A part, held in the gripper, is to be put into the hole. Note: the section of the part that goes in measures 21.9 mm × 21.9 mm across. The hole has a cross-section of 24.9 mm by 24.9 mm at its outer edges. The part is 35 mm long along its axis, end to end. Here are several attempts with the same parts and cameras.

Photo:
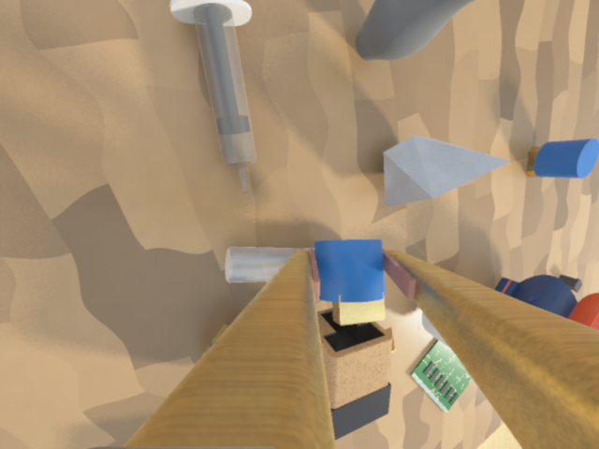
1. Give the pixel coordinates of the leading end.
(350, 316)
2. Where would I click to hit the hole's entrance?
(344, 325)

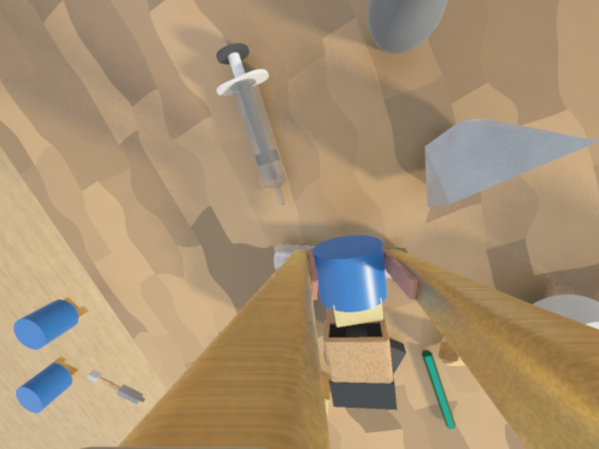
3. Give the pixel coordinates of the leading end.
(354, 310)
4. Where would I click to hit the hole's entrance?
(354, 319)

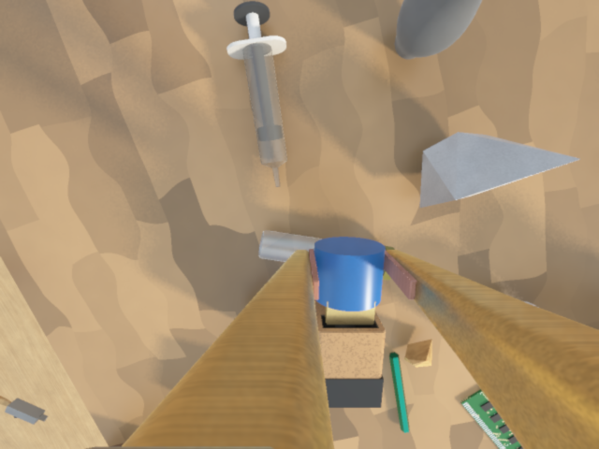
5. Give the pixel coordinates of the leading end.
(345, 311)
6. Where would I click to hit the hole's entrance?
(345, 312)

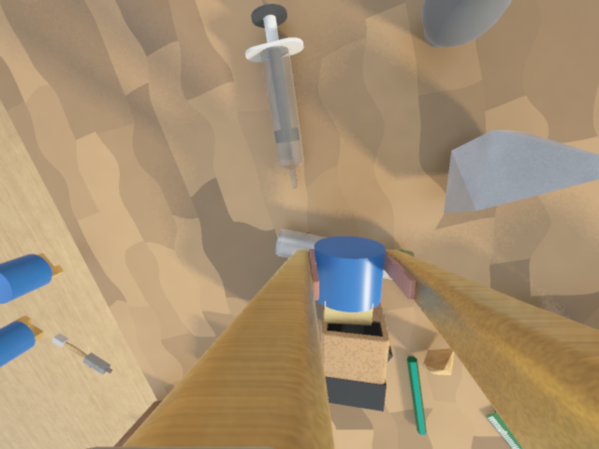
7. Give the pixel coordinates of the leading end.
(345, 310)
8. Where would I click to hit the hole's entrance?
(353, 316)

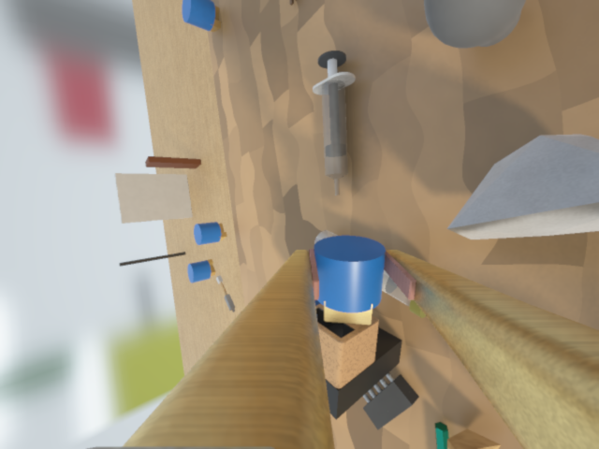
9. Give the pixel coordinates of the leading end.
(346, 308)
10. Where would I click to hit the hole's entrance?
(338, 316)

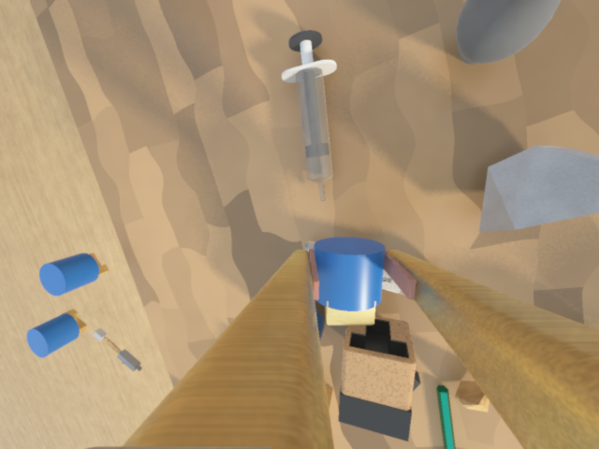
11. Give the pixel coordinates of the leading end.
(346, 312)
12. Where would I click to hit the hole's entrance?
(378, 334)

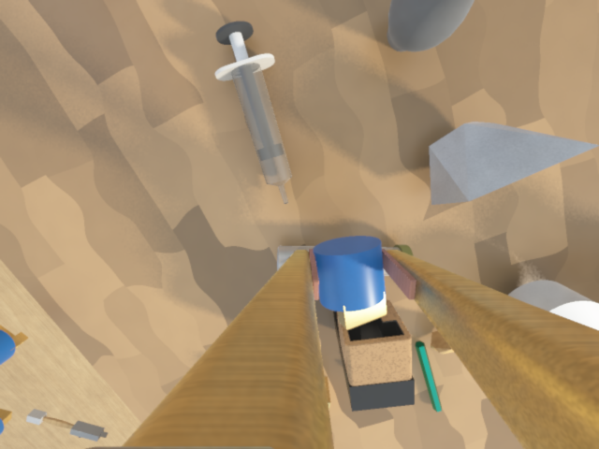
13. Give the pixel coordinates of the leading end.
(354, 312)
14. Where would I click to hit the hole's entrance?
(369, 319)

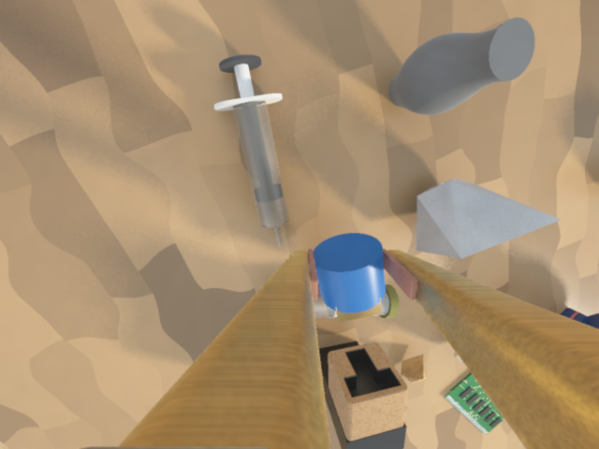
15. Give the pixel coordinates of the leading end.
(354, 302)
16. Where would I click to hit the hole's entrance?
(365, 368)
